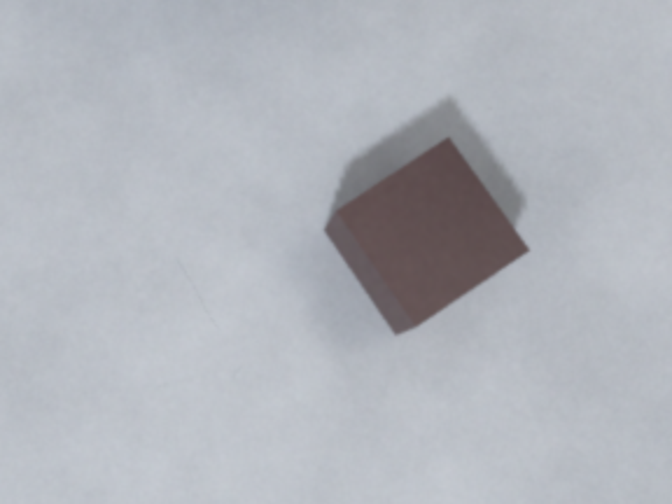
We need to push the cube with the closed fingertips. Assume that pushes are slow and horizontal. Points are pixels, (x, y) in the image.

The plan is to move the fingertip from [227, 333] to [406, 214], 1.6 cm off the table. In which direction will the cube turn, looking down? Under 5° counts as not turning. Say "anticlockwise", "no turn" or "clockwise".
clockwise

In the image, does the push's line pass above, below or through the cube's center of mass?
Above it

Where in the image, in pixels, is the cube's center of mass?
[421, 239]
